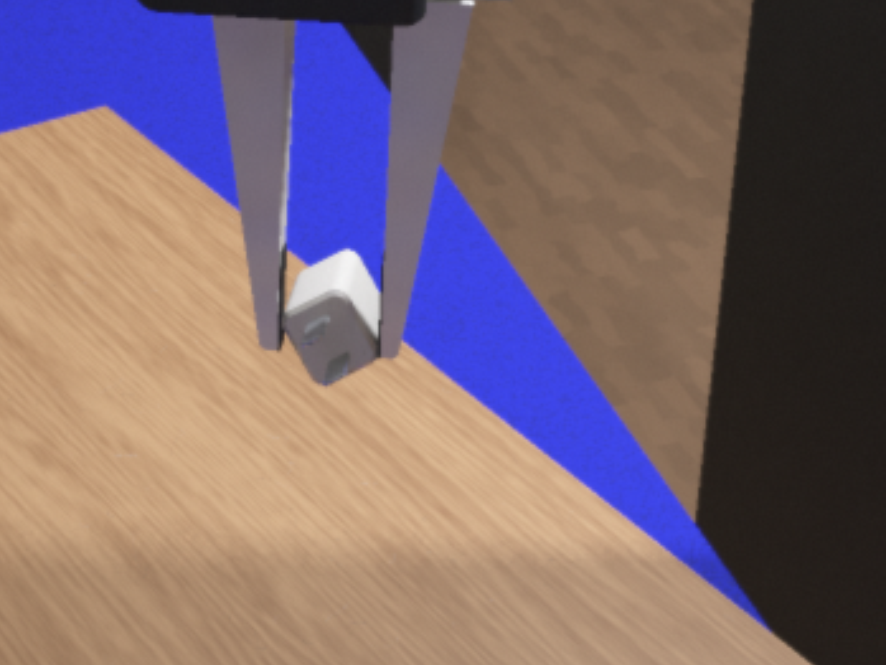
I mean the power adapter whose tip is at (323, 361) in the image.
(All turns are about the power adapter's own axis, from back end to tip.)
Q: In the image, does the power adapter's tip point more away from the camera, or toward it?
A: Toward
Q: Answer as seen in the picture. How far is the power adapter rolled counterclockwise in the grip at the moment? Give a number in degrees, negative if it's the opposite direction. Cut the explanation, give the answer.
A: 31
